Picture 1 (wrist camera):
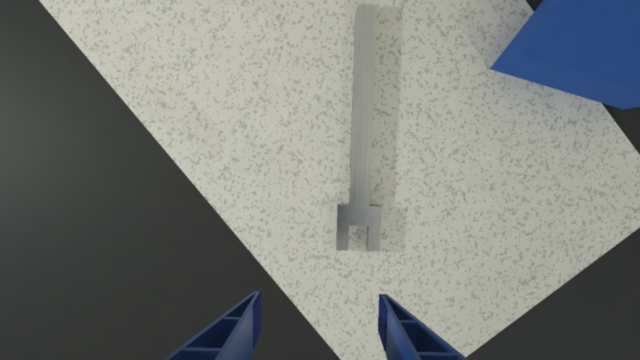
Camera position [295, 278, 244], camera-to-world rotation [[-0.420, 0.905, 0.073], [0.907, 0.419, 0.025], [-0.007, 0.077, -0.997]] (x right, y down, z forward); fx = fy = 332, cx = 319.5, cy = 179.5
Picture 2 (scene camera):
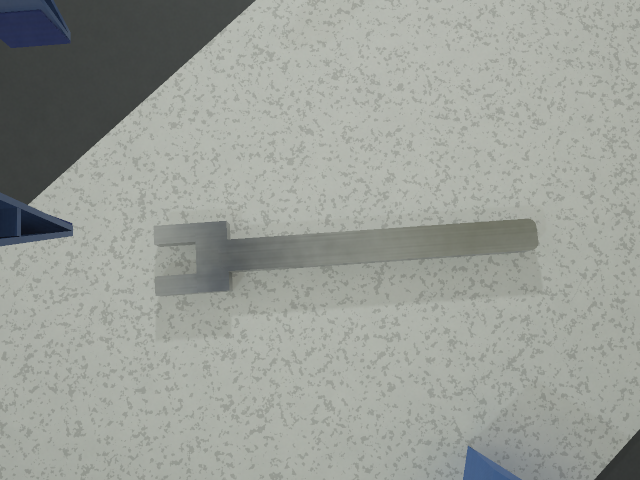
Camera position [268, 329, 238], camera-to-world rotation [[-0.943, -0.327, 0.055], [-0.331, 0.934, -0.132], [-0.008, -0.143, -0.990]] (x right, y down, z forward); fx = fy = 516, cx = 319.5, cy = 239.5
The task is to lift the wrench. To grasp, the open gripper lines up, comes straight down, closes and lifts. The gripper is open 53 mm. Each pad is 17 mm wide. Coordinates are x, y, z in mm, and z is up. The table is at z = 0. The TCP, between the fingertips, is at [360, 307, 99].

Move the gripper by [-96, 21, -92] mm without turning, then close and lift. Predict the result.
A finger hits the wrench on the way in.

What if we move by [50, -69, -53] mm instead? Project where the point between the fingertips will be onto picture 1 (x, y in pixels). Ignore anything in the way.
[185, 296]

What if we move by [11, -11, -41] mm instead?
[295, 287]

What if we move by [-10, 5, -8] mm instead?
[337, 288]

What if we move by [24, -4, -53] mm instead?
[299, 301]

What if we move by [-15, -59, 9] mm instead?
[206, 231]

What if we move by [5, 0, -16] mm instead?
[315, 305]

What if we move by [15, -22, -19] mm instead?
[269, 301]
